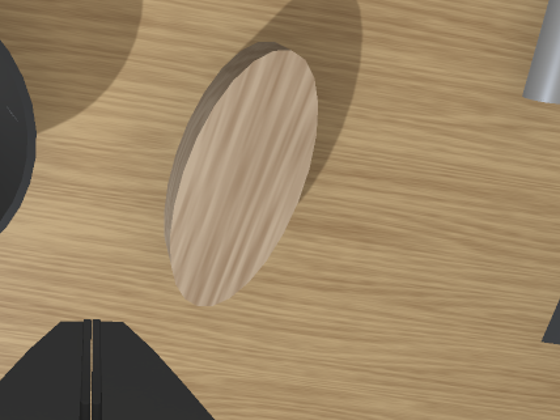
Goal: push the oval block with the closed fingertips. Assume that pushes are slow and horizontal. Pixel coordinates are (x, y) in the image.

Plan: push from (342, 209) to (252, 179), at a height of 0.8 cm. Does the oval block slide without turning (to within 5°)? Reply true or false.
true
